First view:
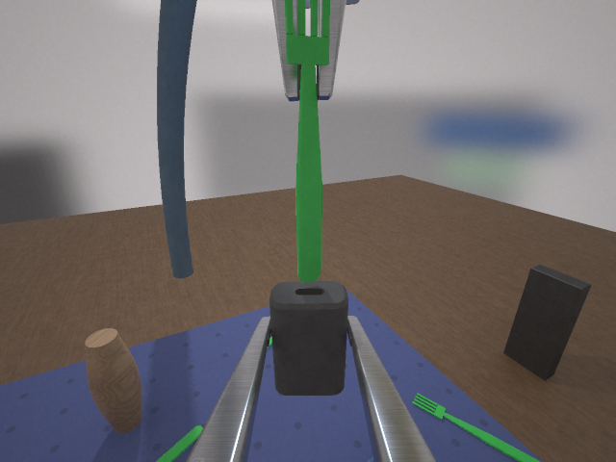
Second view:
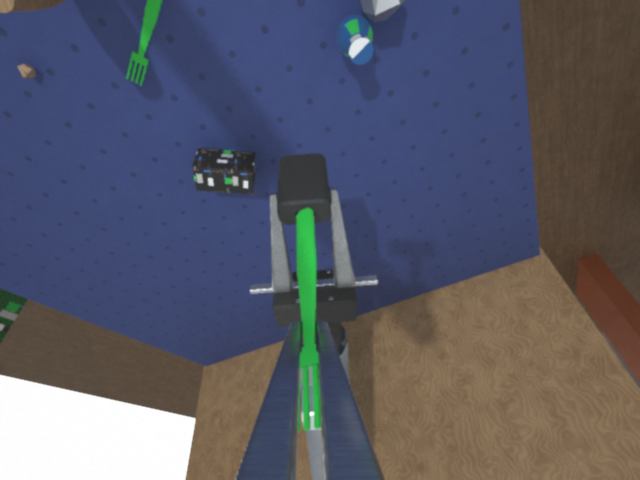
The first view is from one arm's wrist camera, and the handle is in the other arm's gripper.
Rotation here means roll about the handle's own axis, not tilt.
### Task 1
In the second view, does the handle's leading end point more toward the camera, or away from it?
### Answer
away
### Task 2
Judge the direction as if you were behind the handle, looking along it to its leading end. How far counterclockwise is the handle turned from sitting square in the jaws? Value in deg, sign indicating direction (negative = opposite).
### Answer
29
